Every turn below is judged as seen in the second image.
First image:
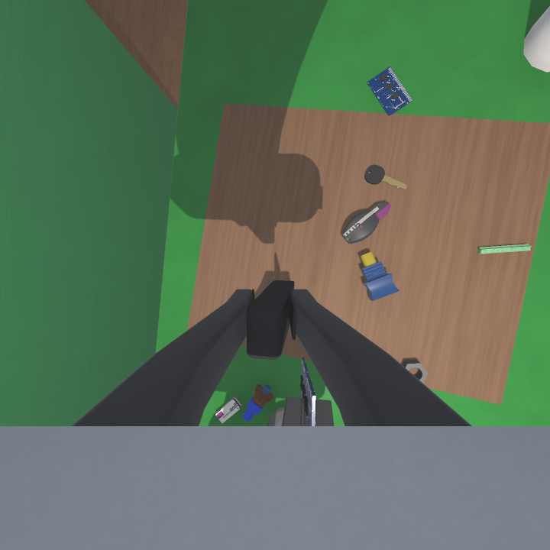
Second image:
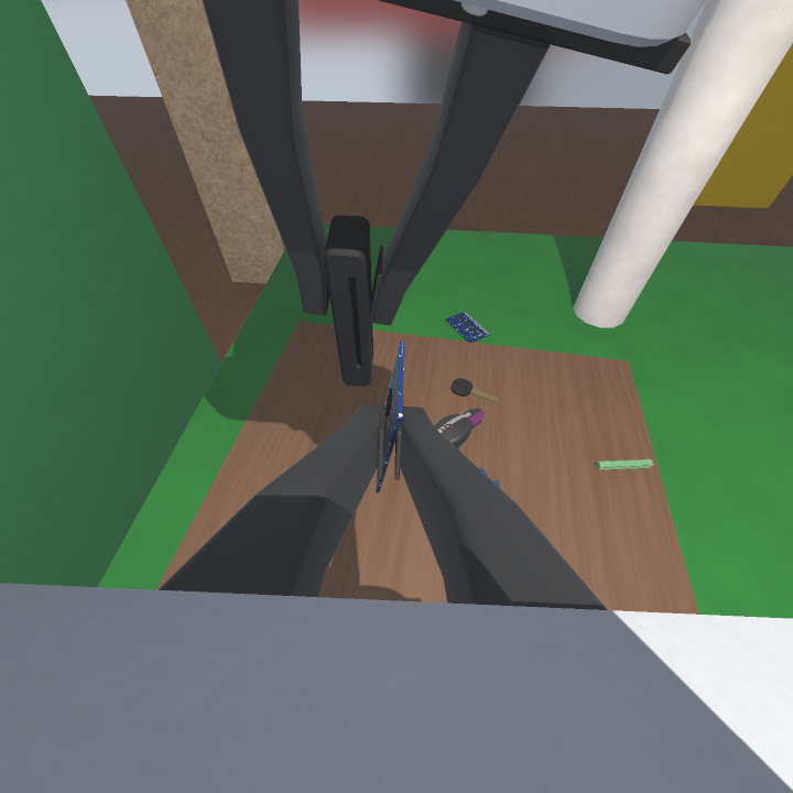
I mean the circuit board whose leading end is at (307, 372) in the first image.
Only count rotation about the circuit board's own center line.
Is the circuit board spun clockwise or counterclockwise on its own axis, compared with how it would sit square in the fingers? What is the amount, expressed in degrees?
Clockwise, 7°
